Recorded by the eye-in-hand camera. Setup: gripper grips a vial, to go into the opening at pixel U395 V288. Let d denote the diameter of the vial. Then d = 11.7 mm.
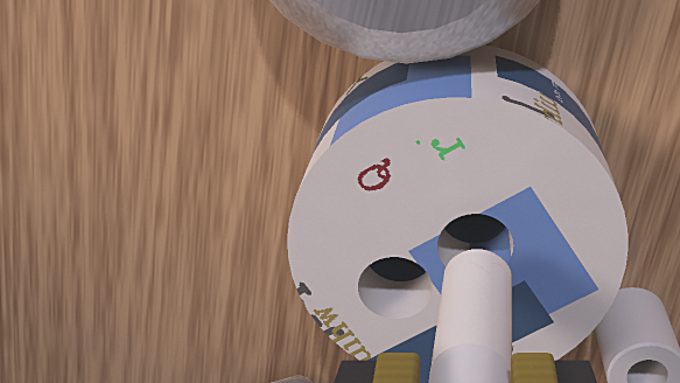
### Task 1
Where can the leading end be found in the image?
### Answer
(478, 275)

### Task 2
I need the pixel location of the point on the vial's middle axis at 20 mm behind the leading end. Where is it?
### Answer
(472, 359)

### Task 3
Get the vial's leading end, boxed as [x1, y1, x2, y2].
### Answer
[448, 249, 508, 300]

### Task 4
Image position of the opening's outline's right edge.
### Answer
(432, 290)

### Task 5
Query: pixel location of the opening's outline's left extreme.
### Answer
(357, 286)

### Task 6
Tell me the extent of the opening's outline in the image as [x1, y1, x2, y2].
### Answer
[357, 257, 432, 318]

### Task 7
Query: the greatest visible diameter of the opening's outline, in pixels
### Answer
75 px

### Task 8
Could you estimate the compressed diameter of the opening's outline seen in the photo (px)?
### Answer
61 px

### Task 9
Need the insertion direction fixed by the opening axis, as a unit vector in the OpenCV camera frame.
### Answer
[0.00, -0.34, 0.94]

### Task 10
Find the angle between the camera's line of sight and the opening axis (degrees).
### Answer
38 degrees

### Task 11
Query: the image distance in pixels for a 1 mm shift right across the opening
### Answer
5.4

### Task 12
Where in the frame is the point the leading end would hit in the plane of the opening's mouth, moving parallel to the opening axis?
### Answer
(477, 247)

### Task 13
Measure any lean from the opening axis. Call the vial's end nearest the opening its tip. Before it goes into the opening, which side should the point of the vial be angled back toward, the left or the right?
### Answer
It should be angled back toward the left.

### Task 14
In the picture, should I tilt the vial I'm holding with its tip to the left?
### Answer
Yes

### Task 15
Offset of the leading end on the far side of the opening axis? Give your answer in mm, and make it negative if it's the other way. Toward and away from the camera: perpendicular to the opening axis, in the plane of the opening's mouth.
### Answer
-9.8
